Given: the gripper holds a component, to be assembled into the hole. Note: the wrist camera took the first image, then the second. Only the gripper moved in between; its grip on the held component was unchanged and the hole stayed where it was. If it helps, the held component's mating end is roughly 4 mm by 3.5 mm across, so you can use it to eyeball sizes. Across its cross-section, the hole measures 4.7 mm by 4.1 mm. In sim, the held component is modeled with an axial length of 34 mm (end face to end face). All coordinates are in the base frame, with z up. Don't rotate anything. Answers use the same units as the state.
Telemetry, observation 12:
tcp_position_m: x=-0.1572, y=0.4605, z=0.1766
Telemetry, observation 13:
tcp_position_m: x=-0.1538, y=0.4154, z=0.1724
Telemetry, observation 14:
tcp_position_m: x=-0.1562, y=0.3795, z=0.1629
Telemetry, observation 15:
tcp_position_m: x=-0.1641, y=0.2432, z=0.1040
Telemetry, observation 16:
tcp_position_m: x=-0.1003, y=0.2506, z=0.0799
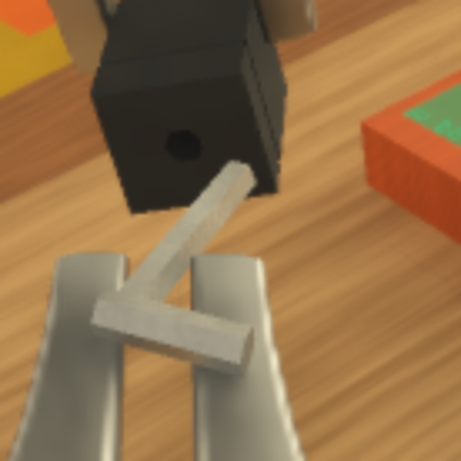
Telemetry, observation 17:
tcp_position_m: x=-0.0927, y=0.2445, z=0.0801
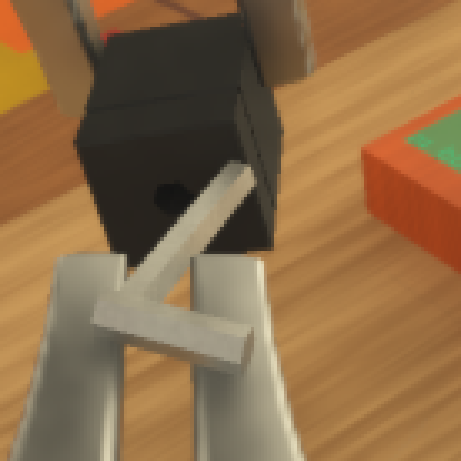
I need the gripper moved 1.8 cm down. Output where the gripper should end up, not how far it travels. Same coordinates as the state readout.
x=-0.0927, y=0.2445, z=0.0621
